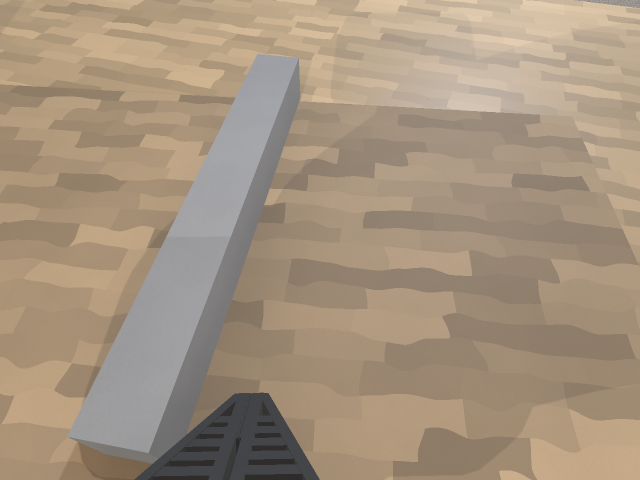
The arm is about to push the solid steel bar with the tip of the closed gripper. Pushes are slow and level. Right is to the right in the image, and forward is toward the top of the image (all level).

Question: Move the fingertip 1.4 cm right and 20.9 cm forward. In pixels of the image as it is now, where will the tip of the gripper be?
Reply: (307, 64)

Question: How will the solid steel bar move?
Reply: It slides along with almost no turn.
